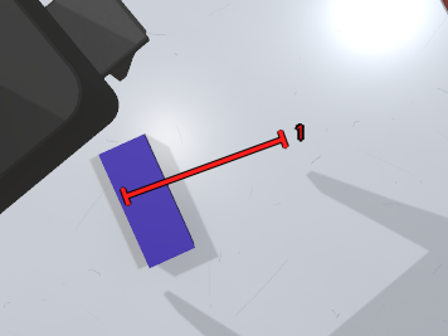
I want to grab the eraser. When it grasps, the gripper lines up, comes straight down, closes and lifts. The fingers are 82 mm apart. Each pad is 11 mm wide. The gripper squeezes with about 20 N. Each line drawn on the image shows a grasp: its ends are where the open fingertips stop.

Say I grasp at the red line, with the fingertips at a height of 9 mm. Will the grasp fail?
Yes
